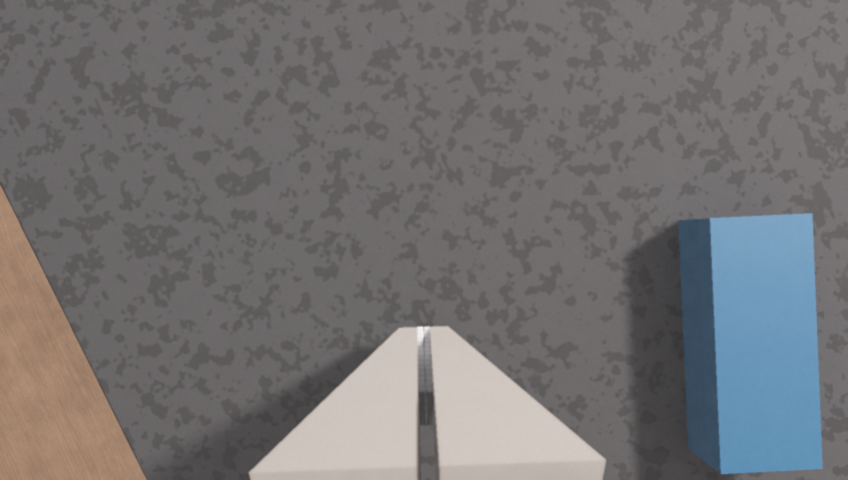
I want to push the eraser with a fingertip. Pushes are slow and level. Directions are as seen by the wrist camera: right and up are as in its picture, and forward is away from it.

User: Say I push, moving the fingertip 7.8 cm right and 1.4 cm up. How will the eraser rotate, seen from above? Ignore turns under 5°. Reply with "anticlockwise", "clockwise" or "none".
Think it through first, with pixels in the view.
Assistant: The push goes from (424, 342) to (734, 286).
In the view, it goes mostly right.
The center of mass is at (746, 337).
The push's line passes above the center of mass.
Pushing right, above the center of mass, turns it clockwise.
Answer: clockwise

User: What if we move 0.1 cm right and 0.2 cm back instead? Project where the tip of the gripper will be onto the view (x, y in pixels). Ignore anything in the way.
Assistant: (426, 343)
